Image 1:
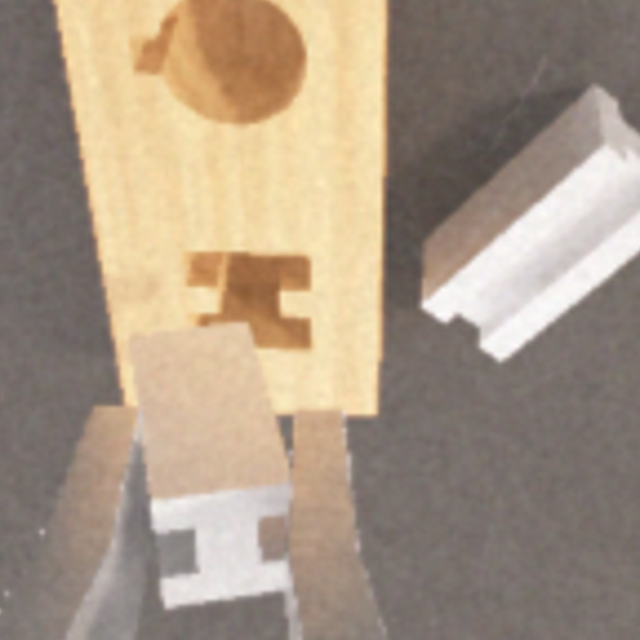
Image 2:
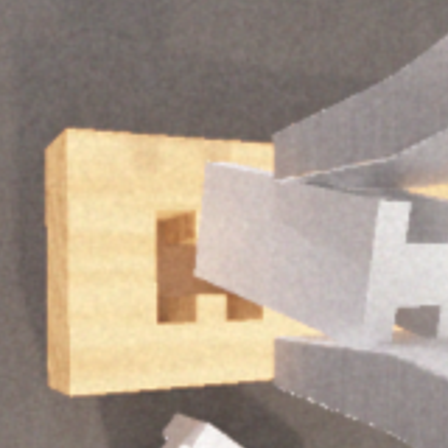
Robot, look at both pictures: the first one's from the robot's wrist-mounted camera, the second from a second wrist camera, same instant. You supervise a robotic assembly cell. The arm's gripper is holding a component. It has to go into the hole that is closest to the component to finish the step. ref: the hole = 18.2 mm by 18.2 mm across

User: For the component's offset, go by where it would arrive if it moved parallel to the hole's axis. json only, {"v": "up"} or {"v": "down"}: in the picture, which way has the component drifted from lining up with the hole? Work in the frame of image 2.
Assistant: {"v": "up"}
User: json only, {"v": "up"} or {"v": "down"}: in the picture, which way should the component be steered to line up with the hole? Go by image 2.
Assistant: {"v": "down"}
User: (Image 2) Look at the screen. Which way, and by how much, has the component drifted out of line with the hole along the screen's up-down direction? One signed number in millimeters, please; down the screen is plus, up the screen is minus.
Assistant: -5.9 mm
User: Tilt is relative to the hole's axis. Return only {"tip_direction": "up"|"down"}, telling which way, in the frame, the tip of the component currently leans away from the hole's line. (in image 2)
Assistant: {"tip_direction": "up"}
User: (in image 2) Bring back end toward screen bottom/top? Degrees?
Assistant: Toward screen top, 16°
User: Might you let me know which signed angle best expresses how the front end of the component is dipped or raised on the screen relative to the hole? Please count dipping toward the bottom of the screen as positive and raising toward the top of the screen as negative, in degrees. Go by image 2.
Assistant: -16°
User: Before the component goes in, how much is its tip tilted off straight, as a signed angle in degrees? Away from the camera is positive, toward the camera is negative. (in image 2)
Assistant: -6°
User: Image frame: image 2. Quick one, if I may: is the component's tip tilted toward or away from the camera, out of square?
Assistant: Toward
